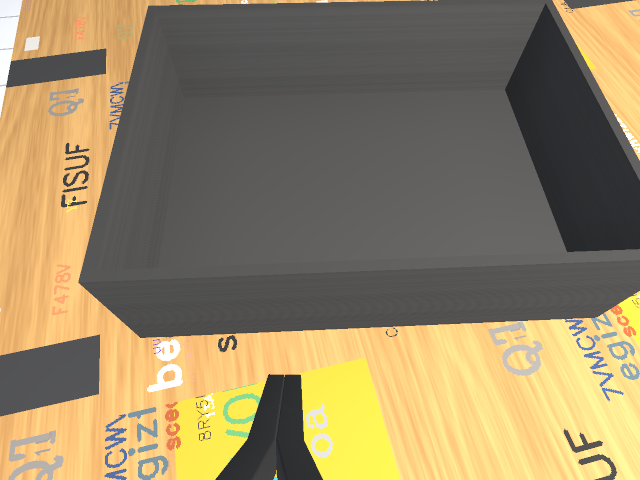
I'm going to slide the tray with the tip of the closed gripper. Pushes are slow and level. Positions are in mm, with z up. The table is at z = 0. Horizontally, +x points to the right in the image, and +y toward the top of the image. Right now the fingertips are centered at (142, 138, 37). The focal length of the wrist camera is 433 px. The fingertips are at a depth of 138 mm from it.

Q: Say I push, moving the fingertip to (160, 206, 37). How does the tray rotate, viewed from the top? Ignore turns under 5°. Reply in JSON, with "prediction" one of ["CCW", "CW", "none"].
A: {"prediction": "none"}

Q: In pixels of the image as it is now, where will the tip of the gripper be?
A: (338, 213)

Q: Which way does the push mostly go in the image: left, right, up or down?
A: up

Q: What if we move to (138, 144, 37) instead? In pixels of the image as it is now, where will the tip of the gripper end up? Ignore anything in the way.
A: (274, 371)
